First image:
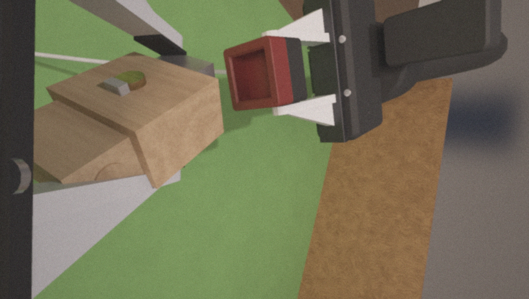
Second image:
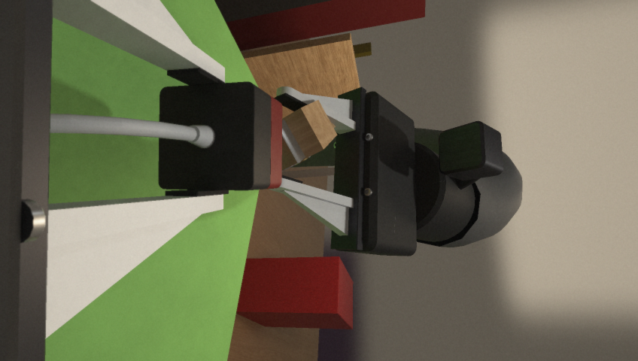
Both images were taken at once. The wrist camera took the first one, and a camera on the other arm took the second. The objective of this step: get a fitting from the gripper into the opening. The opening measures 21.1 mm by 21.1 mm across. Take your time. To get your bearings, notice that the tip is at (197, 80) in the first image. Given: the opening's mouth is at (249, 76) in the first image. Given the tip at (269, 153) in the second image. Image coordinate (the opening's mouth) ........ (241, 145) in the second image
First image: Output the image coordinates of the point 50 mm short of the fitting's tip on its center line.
(72, 155)
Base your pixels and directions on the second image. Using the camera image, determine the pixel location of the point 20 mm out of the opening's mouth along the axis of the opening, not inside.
(263, 150)
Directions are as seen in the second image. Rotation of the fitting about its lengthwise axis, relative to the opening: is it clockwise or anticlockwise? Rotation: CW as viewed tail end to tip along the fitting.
Clockwise
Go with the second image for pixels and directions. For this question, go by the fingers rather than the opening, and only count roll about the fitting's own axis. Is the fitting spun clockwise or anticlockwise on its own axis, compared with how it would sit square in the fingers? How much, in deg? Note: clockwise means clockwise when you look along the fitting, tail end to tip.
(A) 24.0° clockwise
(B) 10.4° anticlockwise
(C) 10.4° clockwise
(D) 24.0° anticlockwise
A
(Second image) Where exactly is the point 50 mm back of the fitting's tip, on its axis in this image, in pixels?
(302, 130)
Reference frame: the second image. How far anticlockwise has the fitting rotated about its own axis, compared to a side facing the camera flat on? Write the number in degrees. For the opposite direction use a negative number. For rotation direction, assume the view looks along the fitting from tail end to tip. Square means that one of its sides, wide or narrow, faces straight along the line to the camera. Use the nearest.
5.4
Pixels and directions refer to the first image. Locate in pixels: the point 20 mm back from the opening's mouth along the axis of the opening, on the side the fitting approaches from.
(216, 79)
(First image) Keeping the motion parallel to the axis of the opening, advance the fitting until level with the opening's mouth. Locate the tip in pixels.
(248, 75)
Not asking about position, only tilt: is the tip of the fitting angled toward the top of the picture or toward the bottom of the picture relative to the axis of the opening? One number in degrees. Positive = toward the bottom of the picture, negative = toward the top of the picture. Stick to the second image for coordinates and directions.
20.0
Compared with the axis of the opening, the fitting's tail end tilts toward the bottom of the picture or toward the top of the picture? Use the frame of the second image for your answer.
Up
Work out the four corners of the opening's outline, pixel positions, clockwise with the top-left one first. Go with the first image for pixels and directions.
(230, 58), (262, 48), (269, 97), (237, 101)
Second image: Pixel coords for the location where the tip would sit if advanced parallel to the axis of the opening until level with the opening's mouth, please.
(240, 146)
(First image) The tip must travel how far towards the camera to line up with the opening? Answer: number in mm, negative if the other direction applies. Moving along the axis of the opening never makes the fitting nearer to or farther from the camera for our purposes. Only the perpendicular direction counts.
0.7
